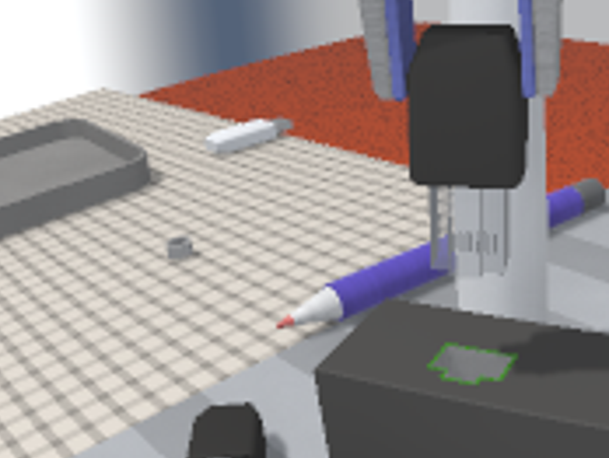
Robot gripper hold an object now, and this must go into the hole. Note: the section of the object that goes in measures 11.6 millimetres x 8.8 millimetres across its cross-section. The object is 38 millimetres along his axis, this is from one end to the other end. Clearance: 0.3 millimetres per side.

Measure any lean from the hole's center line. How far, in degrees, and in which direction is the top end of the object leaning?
1.7° to the right
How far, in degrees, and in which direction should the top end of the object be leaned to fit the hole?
1.7° to the left
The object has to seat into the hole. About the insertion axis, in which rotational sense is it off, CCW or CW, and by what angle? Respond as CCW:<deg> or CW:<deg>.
CCW:13.3
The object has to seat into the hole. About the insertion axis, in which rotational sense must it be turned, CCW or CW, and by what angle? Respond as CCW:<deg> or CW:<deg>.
CW:13.3
